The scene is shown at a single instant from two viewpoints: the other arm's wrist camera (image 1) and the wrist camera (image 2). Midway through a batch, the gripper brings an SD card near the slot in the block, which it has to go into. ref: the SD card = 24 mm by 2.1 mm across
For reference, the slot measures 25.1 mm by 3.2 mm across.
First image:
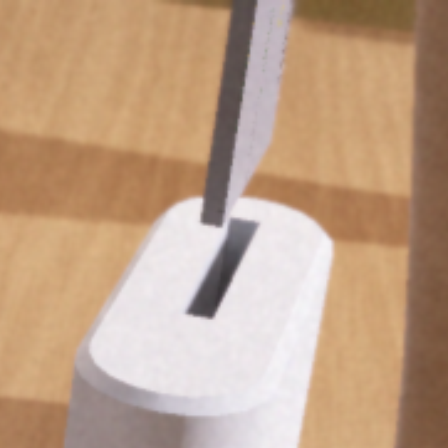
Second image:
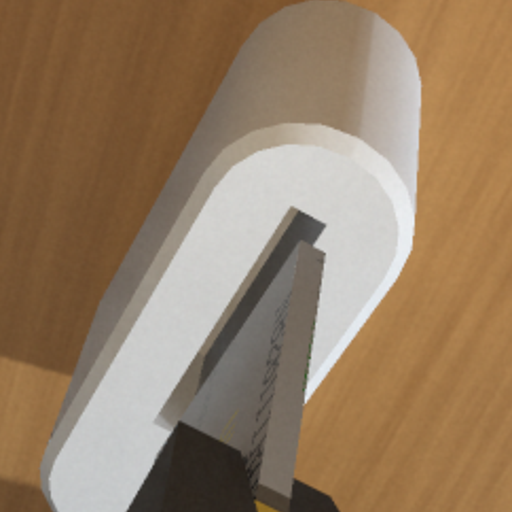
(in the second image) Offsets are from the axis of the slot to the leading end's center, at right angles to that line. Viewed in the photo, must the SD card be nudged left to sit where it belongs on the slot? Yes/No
Yes
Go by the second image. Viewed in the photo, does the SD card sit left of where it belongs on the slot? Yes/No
No
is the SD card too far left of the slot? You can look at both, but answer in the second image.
no
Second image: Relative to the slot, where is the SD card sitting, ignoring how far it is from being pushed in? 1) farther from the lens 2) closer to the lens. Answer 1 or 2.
2
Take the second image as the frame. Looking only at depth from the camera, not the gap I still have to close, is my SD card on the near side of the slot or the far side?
It's on the near side.
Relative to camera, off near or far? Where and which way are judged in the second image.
Near
